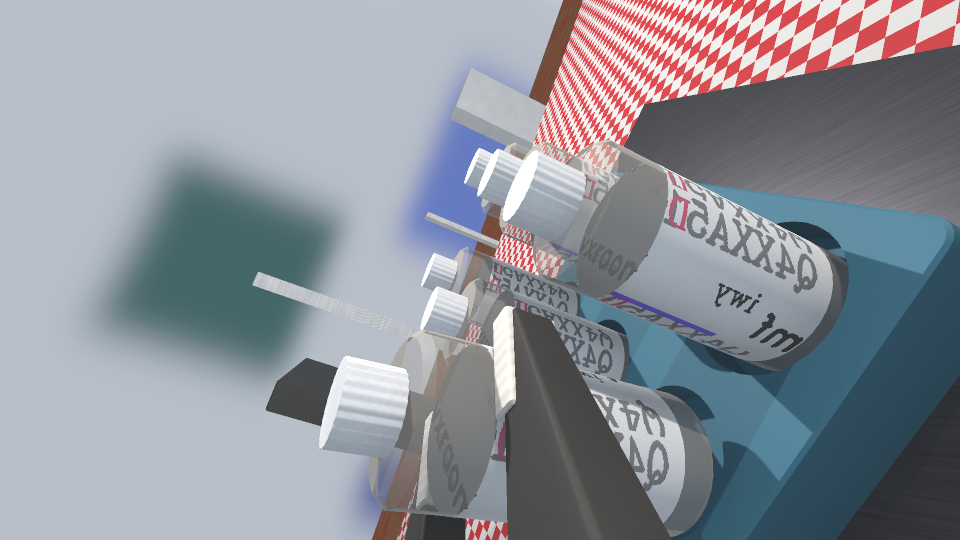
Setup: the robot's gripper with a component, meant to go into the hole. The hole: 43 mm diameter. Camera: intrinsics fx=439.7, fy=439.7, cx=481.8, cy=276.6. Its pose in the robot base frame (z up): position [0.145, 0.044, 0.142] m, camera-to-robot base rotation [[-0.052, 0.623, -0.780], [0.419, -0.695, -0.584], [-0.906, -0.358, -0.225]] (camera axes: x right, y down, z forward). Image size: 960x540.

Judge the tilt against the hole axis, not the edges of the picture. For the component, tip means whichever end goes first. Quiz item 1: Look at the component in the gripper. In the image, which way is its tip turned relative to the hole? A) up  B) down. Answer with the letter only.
A

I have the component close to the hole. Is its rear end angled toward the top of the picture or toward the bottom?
Bottom

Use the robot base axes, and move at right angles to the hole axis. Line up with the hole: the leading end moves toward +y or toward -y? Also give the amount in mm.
-y, 8.6 mm

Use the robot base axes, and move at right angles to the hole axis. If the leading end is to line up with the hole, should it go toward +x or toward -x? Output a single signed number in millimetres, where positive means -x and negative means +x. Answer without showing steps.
8.0

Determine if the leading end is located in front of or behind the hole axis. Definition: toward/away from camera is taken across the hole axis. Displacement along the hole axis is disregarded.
in front

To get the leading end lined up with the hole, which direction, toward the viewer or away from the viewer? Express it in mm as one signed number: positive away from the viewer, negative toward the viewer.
11.7

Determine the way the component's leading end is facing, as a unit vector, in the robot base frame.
[-0.15, -0.04, -0.99]

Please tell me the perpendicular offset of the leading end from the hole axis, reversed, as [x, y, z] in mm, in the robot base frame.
[-8.0, -8.6, 0.0]

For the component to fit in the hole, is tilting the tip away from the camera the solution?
No

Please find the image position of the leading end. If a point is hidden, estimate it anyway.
[659, 460]

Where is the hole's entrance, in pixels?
[662, 457]

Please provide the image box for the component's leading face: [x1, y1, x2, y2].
[617, 400, 711, 528]

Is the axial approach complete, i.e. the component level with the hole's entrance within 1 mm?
no

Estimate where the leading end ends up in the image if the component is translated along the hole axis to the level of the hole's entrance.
[692, 471]
